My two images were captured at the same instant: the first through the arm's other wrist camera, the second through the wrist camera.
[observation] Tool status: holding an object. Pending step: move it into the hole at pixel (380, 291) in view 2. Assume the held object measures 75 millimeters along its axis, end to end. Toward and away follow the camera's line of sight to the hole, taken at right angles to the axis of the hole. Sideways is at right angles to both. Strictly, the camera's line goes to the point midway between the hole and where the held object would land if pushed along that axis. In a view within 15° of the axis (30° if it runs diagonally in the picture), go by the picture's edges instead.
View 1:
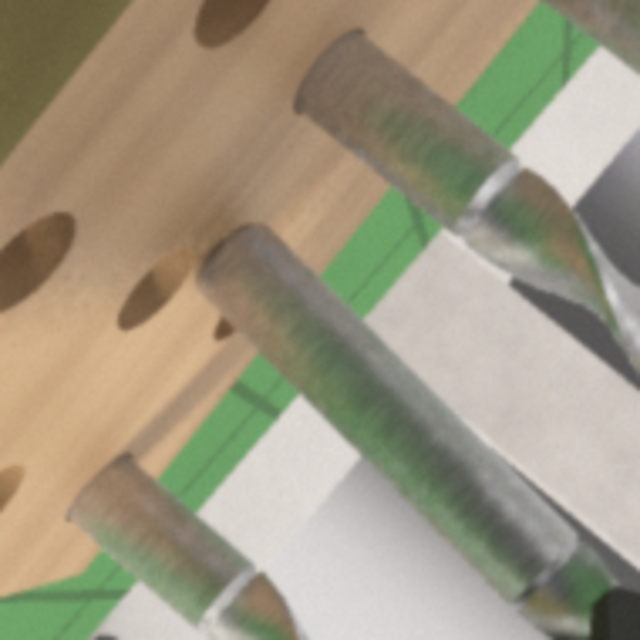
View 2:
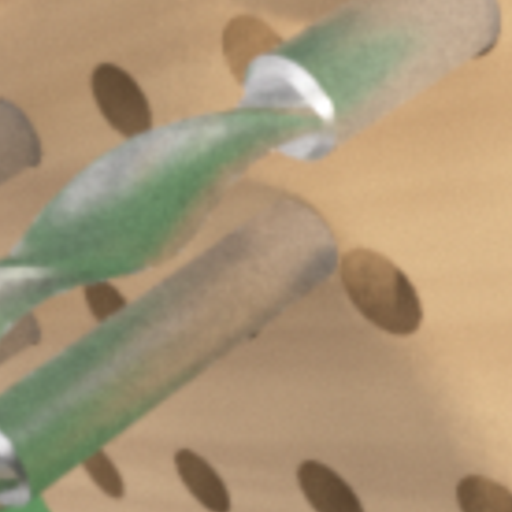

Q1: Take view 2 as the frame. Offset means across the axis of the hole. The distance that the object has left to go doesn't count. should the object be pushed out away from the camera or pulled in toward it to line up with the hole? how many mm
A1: pulled in toward the camera, 2.6 mm

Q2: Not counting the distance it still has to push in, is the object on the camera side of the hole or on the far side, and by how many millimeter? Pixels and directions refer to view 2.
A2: On the far side, 2.6 mm.

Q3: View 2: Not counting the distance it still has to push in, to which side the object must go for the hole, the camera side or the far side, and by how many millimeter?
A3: To the camera side, 2.6 mm.

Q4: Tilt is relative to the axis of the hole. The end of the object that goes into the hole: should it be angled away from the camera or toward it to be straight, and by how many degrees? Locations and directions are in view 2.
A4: Toward the camera, 6°

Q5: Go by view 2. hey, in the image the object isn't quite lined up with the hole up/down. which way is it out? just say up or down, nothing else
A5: up

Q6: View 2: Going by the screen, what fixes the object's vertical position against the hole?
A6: Bring it lower
